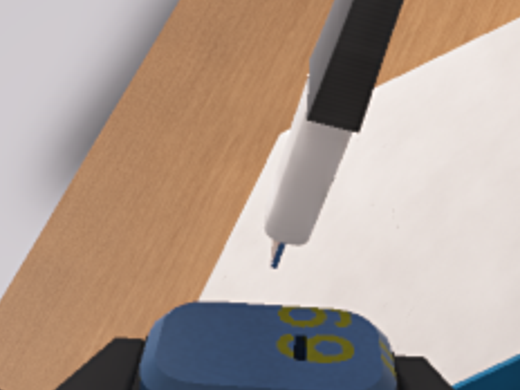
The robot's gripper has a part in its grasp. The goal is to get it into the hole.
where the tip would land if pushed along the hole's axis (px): x=269, y=336
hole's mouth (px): x=300, y=347
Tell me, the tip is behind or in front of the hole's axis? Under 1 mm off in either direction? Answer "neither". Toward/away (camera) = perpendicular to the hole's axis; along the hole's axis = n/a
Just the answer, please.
behind
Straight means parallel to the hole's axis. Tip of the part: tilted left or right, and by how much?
Left by 13°
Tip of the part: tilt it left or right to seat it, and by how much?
Right by 13°
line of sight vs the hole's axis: 57 degrees
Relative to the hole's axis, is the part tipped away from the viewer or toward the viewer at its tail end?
toward
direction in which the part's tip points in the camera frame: [-0.24, 0.64, 0.73]
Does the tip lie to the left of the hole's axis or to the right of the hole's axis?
left
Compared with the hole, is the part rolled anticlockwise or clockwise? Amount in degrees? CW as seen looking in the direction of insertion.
1 degree anticlockwise
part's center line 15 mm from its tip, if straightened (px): x=283, y=116
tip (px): x=274, y=253
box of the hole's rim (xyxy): [293, 334, 307, 361]
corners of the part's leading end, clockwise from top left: x=272, y=238, x=279, y=239, x=276, y=270, x=269, y=268
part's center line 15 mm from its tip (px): x=315, y=143
